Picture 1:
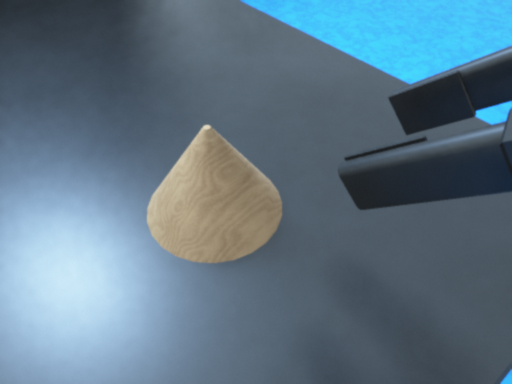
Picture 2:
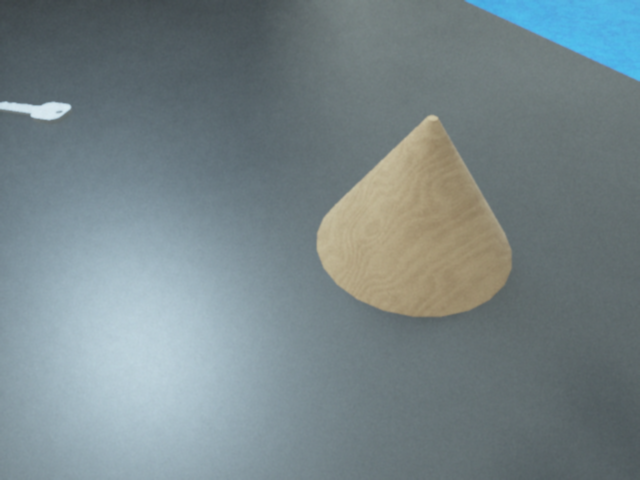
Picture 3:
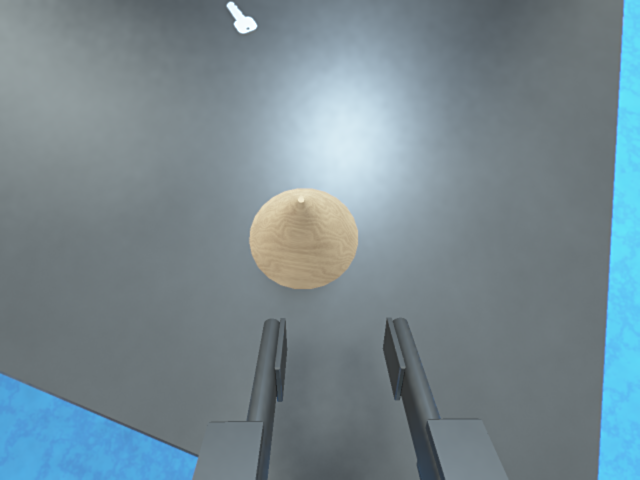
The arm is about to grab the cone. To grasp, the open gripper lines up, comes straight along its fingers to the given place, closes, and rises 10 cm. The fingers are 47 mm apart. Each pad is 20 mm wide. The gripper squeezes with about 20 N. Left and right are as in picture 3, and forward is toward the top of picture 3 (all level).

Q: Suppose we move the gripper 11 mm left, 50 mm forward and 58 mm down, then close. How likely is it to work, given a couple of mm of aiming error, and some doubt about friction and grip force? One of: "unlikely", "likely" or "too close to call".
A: unlikely

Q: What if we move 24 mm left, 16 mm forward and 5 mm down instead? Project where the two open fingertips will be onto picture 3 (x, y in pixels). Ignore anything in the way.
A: (240, 302) and (333, 301)

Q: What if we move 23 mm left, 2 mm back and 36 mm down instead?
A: (251, 343) and (333, 343)

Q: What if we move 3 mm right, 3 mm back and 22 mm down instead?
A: (294, 344) and (382, 343)

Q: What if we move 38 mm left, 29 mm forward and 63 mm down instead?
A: (238, 299) and (308, 298)

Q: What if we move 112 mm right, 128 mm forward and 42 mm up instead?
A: (512, 62) and (605, 62)

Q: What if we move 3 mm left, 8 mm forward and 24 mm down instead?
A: (285, 323) and (370, 323)
